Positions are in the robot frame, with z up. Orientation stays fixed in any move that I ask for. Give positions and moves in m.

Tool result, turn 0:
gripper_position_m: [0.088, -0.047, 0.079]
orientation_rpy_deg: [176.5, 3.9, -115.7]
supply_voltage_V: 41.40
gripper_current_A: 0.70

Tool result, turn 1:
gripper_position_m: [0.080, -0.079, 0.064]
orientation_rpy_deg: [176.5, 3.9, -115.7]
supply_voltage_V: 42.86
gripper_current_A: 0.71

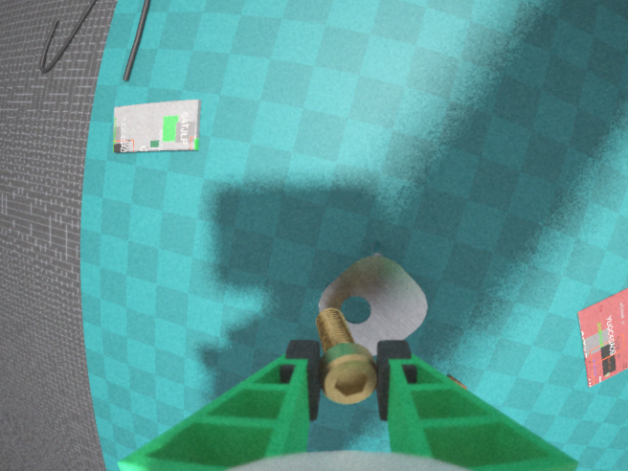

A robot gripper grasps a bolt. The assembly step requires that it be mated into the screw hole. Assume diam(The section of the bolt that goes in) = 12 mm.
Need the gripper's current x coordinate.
0.080

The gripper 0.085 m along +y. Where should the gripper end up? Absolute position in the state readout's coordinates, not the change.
[0.080, 0.006, 0.064]

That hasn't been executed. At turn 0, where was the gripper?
[0.088, -0.047, 0.079]
